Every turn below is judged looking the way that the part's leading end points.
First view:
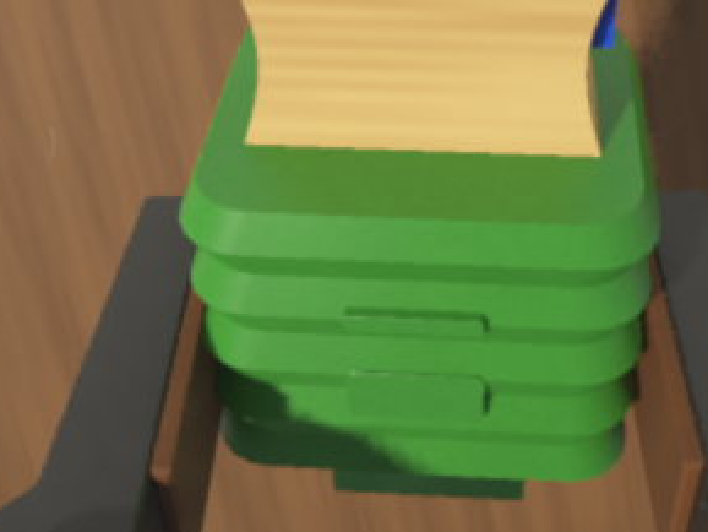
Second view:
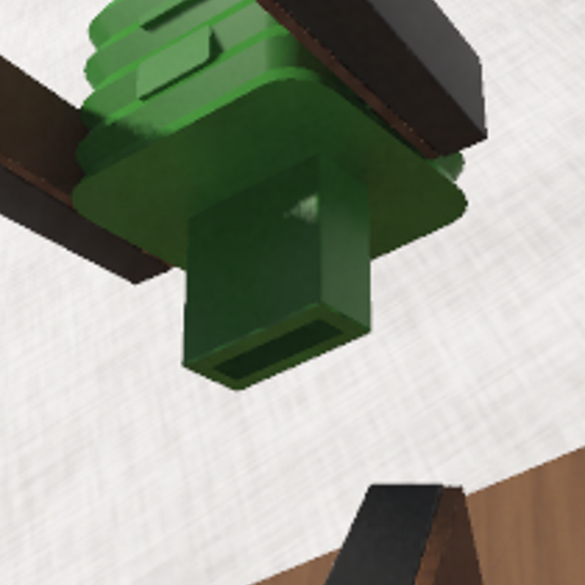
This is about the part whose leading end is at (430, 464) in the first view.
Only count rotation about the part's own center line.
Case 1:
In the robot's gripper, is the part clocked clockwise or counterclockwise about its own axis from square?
clockwise
